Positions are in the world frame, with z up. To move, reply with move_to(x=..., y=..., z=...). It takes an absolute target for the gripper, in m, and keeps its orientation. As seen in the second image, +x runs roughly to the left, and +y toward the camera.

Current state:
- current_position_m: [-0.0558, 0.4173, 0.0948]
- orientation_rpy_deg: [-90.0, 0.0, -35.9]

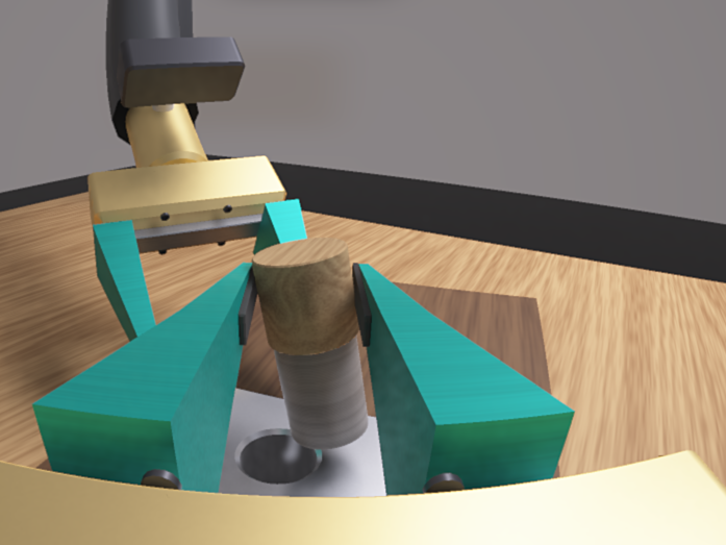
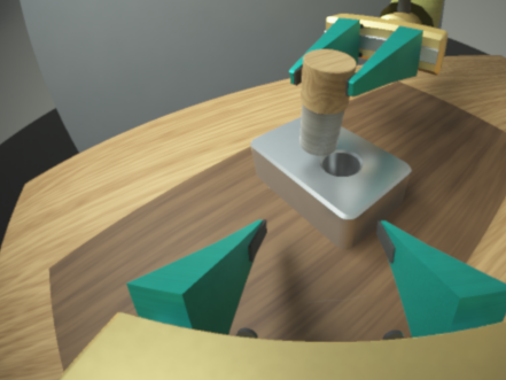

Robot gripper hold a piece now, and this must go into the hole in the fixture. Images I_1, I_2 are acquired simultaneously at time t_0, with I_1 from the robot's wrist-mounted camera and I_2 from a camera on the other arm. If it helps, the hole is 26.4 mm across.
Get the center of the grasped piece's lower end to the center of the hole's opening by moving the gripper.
move_to(x=-0.0702, y=0.4262, z=0.0828)
